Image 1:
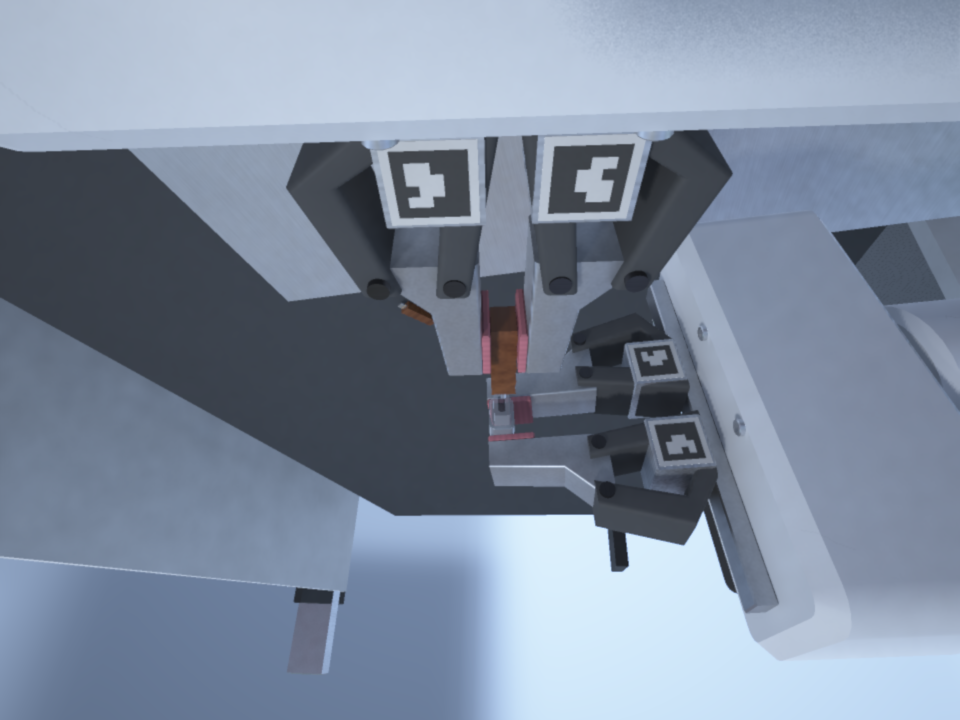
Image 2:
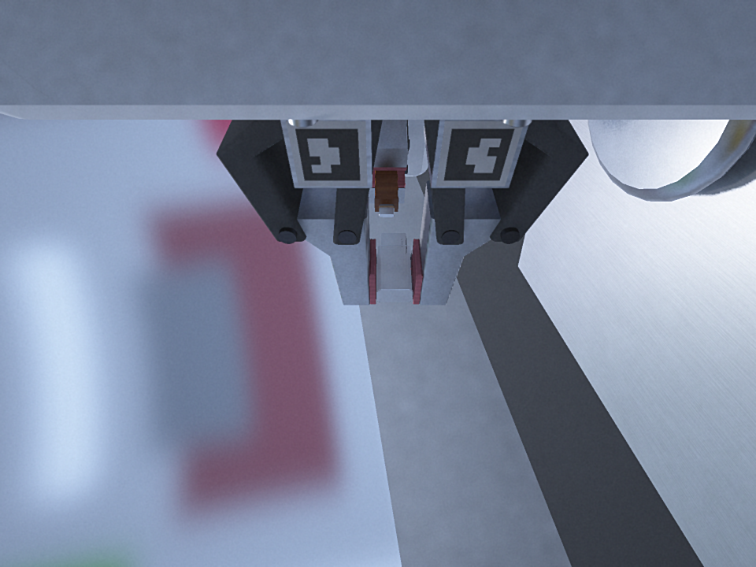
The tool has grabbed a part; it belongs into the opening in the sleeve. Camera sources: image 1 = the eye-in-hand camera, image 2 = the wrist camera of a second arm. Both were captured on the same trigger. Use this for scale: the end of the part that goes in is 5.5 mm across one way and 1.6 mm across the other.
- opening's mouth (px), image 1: (501, 403)
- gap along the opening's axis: 0.0103 m
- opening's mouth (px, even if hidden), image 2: (393, 237)
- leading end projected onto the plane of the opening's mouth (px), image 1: (502, 409)
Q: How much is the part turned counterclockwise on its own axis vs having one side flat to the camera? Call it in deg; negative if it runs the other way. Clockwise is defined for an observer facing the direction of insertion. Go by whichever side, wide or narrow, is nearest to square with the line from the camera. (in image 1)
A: 2.9
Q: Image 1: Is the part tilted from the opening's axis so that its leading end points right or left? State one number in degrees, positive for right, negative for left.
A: 0.4
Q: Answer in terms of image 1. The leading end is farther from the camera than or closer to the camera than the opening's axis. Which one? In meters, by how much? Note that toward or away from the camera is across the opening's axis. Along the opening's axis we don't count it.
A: closer, 0.0023 m
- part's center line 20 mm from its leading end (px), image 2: (386, 178)
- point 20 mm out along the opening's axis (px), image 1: (502, 365)
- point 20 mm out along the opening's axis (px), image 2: (392, 196)
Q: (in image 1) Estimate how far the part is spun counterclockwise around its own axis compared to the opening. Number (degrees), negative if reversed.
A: 0.0
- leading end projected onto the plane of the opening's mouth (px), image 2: (386, 237)
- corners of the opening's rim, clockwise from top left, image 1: (497, 395), (504, 394), (505, 411), (498, 411)
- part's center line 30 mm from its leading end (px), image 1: (503, 324)
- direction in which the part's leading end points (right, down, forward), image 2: [0.00, 0.83, -0.56]
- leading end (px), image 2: (386, 215)
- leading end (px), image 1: (502, 391)
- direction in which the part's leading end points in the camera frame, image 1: [0.03, 0.62, 0.79]
